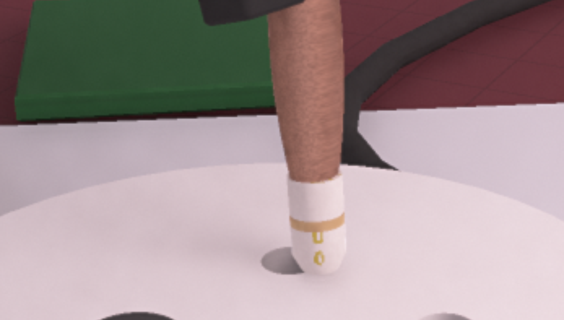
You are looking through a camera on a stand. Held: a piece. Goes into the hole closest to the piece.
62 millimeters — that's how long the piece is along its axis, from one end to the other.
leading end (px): [320, 267]
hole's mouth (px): [290, 260]
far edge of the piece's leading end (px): [319, 260]
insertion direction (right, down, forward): [0.00, 0.89, 0.45]
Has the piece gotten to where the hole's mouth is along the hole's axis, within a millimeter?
yes
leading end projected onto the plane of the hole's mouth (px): [320, 270]
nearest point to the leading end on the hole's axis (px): [290, 257]
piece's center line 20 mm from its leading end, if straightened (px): [315, 115]
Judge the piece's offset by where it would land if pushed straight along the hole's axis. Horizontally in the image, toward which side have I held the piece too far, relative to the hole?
The right.
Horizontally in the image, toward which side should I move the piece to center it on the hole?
The left.
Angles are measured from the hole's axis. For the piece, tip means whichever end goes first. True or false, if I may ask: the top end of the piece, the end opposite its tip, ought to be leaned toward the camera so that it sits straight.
True
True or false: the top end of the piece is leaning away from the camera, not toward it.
True
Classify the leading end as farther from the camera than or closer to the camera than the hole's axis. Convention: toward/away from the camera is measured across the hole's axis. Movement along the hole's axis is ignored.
closer
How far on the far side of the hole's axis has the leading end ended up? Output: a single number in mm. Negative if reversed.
-2.8
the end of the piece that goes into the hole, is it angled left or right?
right
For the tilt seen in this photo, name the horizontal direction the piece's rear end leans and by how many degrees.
Left, 1.6°
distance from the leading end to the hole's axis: 4.5 mm
